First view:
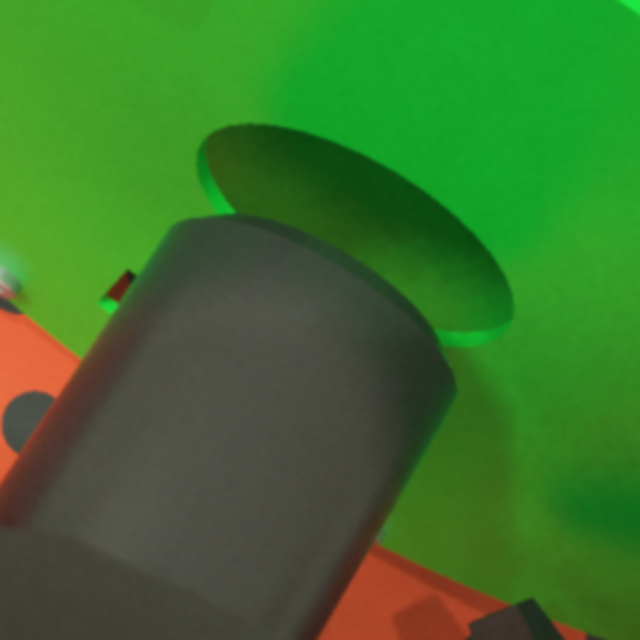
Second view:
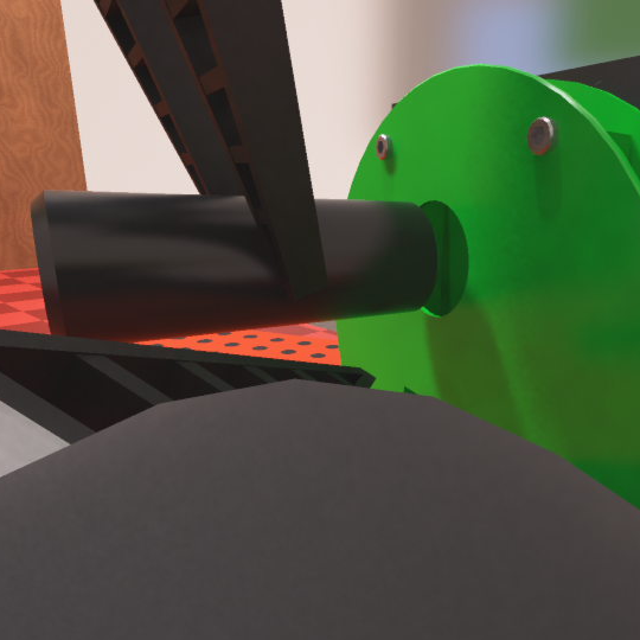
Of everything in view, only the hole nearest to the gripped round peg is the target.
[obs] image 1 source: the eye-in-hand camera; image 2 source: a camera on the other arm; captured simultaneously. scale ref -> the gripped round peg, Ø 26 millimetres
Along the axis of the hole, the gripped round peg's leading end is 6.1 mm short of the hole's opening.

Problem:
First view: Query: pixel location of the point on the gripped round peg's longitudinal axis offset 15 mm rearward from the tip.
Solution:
(219, 459)

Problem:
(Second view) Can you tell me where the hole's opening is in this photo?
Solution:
(432, 259)

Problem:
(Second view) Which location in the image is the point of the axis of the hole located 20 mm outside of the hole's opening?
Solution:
(360, 263)

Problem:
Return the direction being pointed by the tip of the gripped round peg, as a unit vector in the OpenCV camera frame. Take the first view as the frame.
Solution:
[0.54, -0.81, 0.23]

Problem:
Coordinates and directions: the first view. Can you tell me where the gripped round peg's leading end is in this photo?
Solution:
(317, 302)

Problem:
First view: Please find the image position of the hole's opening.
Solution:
(347, 242)

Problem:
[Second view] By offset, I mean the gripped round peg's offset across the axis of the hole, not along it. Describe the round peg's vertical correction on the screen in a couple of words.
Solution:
Move it down

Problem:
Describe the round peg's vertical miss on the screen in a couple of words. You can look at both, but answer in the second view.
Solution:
Too far up

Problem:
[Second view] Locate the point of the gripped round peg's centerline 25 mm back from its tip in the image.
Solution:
(314, 261)

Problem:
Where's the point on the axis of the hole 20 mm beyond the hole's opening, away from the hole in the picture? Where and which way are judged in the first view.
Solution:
(220, 447)

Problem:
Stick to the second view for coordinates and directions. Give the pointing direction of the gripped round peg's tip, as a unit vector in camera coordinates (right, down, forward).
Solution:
[0.81, -0.13, 0.57]

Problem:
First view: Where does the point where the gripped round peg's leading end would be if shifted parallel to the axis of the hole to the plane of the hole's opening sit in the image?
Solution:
(354, 241)

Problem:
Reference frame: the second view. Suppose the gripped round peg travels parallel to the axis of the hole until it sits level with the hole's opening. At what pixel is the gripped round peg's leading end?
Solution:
(433, 256)

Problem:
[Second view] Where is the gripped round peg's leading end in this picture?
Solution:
(413, 257)
